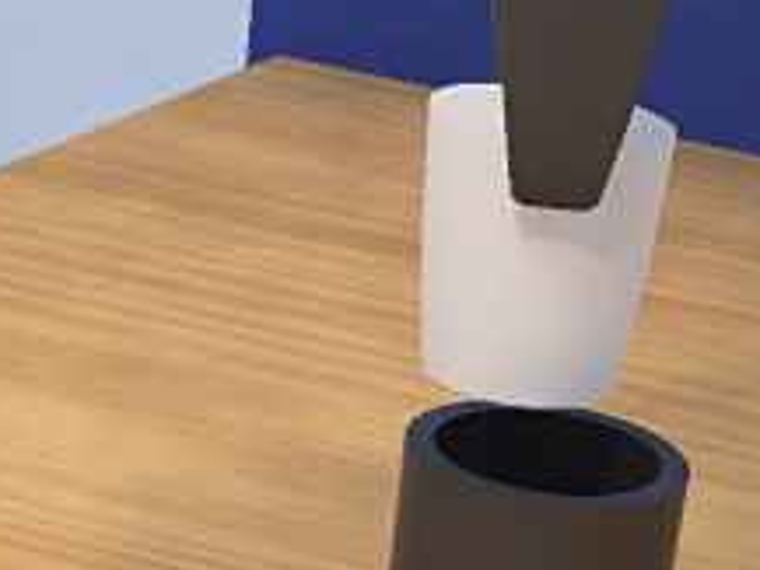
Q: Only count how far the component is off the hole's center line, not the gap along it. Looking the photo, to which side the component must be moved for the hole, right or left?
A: Right
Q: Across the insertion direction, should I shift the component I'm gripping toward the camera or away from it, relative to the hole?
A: I should shift it toward the camera.
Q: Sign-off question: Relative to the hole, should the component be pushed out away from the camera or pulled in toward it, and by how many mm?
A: In toward the camera, 9.5 mm
